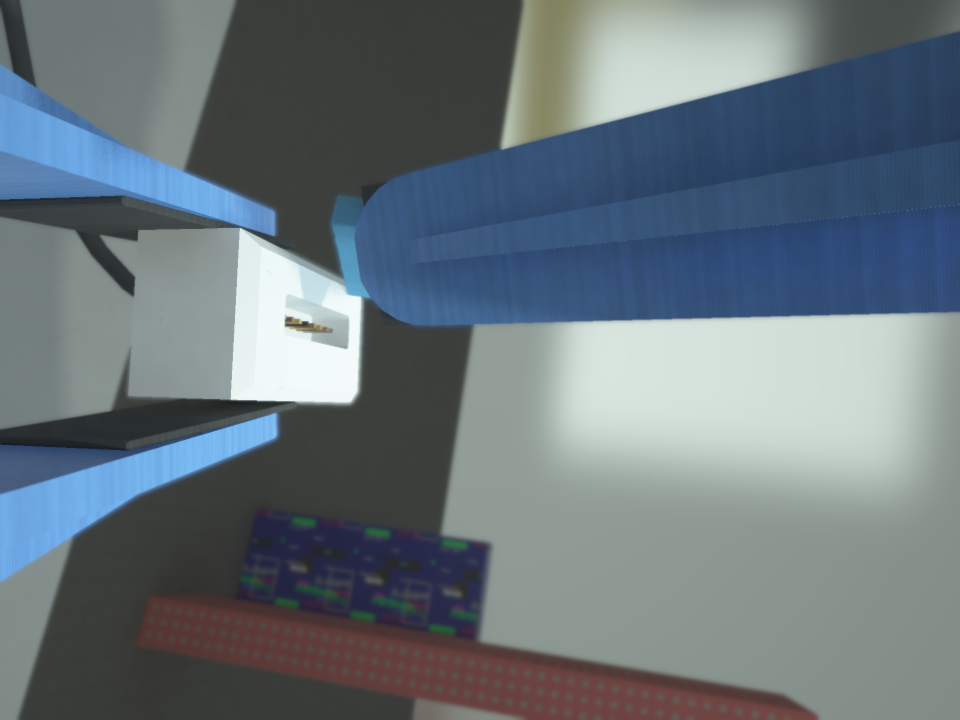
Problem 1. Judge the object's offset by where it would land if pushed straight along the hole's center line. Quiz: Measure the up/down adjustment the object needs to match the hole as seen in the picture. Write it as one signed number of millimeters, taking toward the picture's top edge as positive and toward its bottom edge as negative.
-11.4 mm
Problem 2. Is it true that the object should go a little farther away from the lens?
No
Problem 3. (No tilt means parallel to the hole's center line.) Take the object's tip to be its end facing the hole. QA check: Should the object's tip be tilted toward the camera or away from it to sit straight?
The tip should be tilted 12° away from the camera.
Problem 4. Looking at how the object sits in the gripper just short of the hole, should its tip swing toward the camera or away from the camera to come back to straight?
Its tip should swing 12° away from the camera.
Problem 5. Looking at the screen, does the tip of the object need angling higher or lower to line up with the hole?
Lower
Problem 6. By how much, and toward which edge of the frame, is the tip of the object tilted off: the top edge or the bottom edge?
8° toward the top edge
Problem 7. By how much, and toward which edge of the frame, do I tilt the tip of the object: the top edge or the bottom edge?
8° toward the bottom edge
